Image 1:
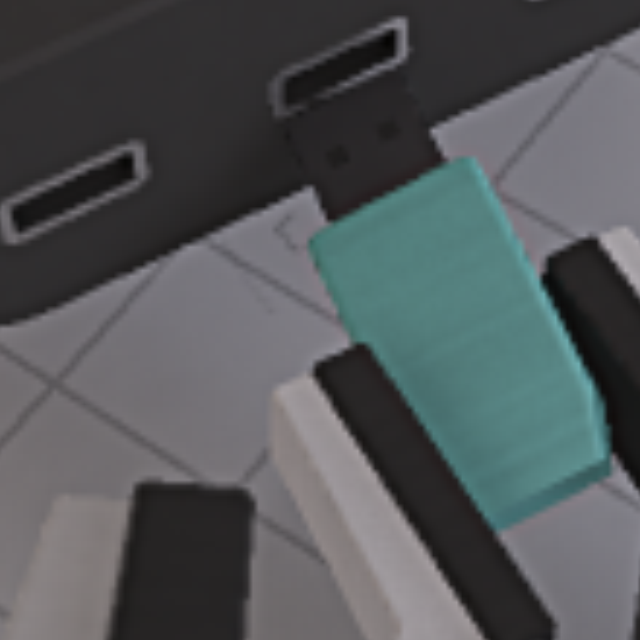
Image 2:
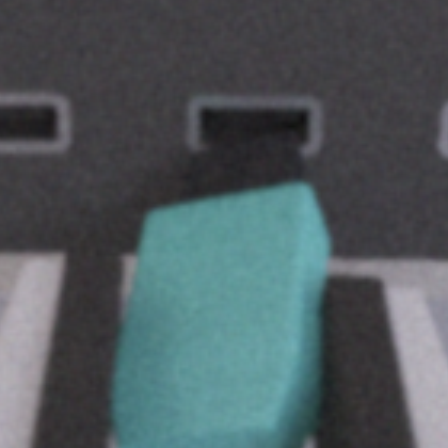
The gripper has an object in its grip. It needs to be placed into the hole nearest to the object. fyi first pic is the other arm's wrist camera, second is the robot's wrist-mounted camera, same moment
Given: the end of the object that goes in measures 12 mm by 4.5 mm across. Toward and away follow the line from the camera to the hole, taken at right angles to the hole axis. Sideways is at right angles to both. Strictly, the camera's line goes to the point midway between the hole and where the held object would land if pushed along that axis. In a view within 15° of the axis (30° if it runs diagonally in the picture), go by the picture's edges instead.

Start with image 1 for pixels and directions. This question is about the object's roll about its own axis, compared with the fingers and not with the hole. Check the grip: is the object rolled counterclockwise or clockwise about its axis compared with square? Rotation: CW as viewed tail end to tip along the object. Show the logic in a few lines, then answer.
Across its tip, its midline runs from (286,131) to (400,71)
Square in the fingers, that would run from (284,120) to (401,82)
So it's rolled about 23° counterclockwise
=> Counterclockwise
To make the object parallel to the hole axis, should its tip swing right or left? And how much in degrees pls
Left, 8 degrees
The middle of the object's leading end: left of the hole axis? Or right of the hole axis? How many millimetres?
Left, 1.6 mm
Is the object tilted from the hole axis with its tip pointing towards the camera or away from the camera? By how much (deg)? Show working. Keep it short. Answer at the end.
If it were straight, the object would be seen about 58° from end-on
It's seen about 65° from end-on
Its tail end leans 65 - 58 = 7° away from the camera, so its tip points towards the camera
=> Towards, 7 degrees
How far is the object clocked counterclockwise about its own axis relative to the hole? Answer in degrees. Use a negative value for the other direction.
18
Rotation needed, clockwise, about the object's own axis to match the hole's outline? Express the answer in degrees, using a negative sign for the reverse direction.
18
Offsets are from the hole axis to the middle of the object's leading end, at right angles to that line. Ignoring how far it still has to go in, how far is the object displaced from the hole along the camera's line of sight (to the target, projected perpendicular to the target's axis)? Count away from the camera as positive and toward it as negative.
+2.5 mm
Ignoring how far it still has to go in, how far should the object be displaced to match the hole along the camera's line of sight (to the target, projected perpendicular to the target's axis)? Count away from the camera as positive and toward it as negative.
-2.5 mm
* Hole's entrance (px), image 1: (340,67)
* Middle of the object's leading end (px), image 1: (343,101)
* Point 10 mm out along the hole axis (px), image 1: (393,143)
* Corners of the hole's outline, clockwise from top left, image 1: (281,79), (396,25), (397,56), (283,110)
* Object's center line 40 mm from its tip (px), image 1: (526,474)
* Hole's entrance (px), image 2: (254,126)
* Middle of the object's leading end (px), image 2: (247,156)
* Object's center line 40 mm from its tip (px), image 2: (207,437)
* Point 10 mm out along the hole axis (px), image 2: (256,169)
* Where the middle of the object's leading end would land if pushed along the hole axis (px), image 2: (247,149)
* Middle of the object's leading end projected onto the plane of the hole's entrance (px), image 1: (334,89)
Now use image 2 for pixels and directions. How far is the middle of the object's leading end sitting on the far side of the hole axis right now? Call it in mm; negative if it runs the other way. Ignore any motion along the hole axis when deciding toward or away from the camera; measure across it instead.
2.8
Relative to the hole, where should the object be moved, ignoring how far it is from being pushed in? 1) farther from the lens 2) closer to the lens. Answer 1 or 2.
2
